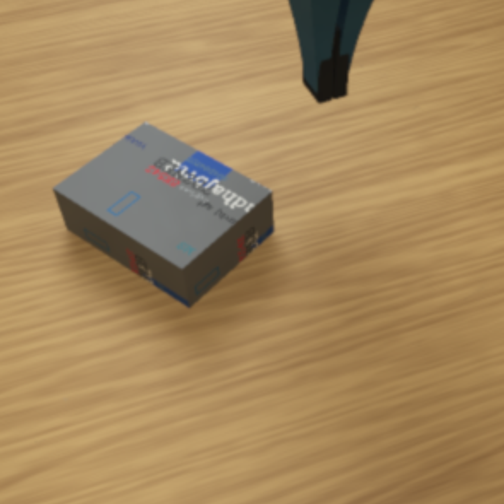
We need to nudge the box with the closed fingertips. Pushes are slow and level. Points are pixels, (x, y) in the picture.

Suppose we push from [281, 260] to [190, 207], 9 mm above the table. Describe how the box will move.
It slides, and turns counterclockwise by about 10° (seen from above).
